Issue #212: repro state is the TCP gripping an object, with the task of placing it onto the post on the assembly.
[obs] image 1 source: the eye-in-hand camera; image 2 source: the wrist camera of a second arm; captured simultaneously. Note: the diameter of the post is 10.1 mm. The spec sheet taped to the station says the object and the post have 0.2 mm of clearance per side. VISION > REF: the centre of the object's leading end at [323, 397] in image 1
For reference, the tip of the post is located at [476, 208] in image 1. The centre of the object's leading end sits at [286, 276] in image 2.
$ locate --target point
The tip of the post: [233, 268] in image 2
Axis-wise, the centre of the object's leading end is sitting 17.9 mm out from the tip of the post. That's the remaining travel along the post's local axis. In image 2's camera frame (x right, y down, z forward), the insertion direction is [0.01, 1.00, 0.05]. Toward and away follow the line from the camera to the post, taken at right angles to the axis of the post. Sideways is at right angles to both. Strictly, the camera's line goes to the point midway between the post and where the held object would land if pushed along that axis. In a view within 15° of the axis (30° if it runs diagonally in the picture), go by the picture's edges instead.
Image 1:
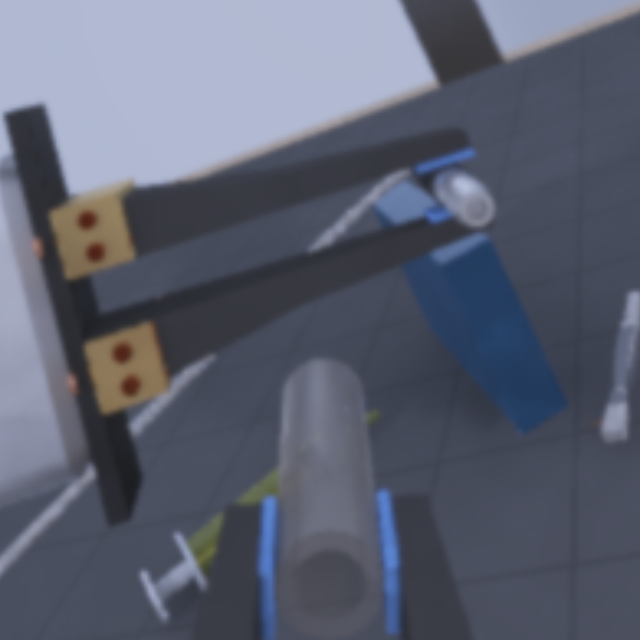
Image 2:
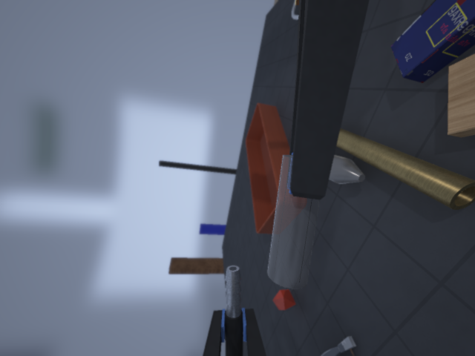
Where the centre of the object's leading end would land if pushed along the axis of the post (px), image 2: [286, 318]
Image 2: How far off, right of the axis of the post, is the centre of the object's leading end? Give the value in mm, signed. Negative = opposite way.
26.7
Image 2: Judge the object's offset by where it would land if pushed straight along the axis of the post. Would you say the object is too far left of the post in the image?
No
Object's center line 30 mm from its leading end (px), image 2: [297, 205]
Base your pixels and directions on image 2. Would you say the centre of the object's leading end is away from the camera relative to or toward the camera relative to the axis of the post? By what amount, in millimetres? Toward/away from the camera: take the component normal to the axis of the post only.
Toward, 40.6 mm
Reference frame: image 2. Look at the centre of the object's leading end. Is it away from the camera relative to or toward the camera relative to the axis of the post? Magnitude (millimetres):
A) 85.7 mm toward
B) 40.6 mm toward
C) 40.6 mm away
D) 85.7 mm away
B
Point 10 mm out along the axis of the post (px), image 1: [486, 217]
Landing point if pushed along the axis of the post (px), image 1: [320, 363]
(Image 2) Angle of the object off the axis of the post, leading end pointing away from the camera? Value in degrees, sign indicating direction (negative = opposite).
2
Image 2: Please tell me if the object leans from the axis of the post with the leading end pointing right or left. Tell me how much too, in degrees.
Left, 7°
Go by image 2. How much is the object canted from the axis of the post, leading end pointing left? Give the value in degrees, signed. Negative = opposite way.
7
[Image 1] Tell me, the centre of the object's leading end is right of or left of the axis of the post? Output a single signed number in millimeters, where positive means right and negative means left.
-45.8
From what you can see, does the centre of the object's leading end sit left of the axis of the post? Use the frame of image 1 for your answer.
Yes
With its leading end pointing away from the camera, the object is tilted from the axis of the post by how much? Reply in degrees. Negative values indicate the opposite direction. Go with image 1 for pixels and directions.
-7
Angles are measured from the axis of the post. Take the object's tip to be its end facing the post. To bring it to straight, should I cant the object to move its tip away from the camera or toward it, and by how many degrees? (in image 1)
Tip away from the camera, 7°
